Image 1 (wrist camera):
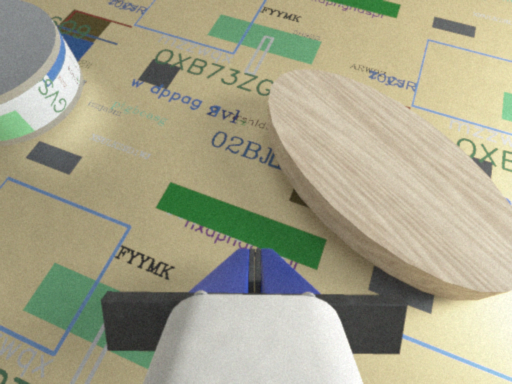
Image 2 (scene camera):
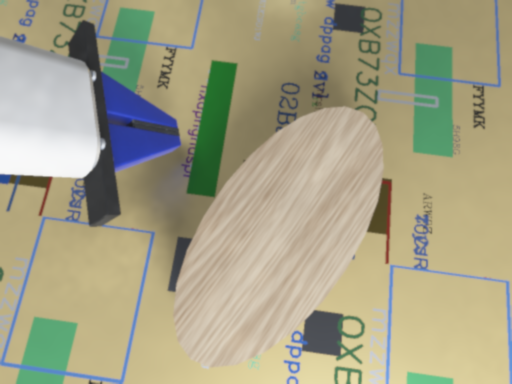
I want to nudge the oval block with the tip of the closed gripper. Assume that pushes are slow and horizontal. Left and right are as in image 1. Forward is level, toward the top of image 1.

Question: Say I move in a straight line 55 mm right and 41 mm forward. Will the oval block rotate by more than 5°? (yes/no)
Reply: no

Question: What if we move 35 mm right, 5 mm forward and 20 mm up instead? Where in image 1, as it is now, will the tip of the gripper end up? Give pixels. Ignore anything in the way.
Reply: (339, 232)

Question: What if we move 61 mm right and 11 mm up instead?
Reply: (394, 251)
